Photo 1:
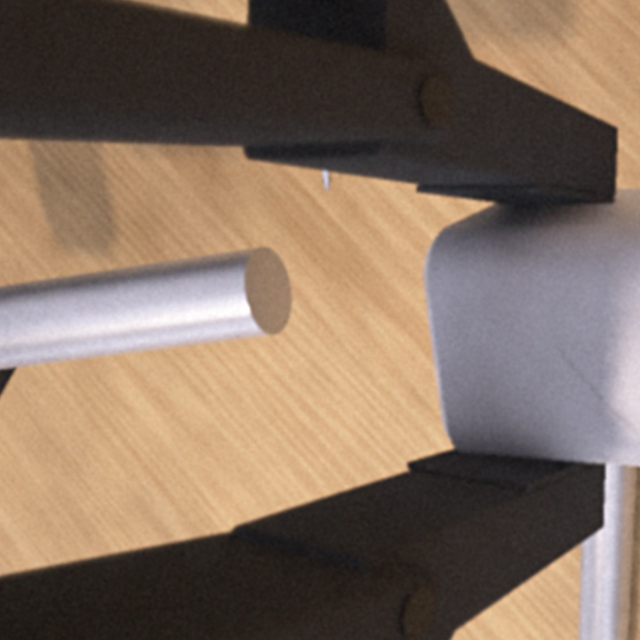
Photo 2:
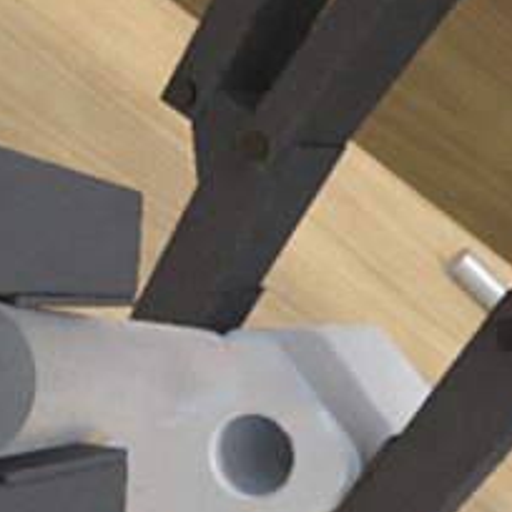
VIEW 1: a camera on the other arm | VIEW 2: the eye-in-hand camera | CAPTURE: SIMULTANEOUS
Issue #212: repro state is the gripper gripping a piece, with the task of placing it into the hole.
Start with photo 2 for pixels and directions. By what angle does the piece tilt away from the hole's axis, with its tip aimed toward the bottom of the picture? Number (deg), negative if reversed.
0

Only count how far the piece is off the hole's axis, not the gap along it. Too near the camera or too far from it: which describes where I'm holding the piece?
Too near the camera.

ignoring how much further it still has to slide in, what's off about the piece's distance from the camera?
it's too close

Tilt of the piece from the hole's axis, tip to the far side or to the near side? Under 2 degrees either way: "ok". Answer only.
far side

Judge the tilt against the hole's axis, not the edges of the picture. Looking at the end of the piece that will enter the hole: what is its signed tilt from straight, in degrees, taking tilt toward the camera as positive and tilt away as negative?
-11°

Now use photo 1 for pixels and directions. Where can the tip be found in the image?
(269, 290)

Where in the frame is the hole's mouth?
(473, 337)

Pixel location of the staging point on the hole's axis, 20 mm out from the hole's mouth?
(351, 334)

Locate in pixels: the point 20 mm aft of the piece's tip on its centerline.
(142, 308)

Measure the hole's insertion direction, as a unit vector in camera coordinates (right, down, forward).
[0.93, -0.01, -0.36]

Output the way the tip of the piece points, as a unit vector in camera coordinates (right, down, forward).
[0.97, -0.13, -0.21]

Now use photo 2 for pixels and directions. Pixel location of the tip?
(196, 374)

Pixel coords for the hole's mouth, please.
(251, 455)

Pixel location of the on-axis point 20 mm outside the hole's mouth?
(200, 468)

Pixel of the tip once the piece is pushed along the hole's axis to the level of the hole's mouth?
(262, 367)

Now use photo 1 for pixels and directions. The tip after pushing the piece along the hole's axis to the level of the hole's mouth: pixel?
(433, 291)

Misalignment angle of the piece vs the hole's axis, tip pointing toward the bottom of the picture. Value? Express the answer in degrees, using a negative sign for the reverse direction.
-8
